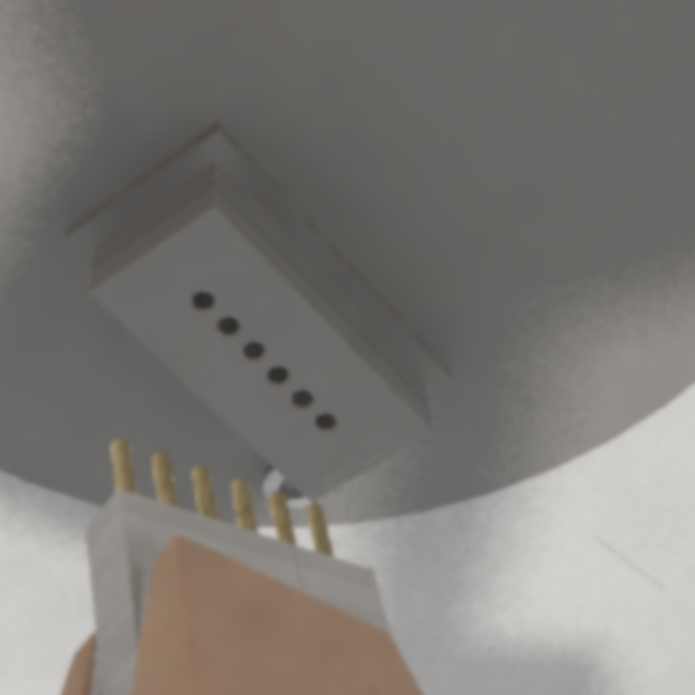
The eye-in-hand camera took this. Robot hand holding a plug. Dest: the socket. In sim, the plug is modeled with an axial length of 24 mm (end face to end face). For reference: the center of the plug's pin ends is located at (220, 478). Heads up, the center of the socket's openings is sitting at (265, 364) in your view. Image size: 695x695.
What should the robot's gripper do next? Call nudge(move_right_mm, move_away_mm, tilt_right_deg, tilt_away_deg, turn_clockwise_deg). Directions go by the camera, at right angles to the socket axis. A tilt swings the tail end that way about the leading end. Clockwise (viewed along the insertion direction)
nudge(3.8, 6.5, -8, -6, 18)
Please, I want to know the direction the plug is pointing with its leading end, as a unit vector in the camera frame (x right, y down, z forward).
[-0.15, -0.61, 0.78]
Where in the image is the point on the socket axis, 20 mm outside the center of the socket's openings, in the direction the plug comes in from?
(271, 524)
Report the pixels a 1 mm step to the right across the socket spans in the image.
11.3
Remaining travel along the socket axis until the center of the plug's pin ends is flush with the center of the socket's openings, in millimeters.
22 mm
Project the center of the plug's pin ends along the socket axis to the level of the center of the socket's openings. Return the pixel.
(221, 305)
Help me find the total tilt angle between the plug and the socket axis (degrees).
11
